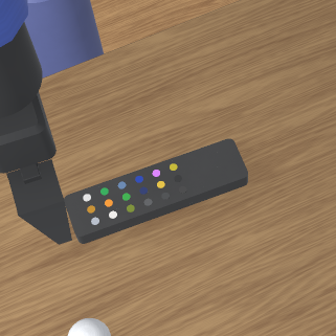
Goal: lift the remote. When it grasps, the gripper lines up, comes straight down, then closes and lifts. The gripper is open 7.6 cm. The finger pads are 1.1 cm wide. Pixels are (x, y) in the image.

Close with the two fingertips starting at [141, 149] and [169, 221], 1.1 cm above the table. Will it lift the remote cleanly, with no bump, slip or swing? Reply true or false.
true
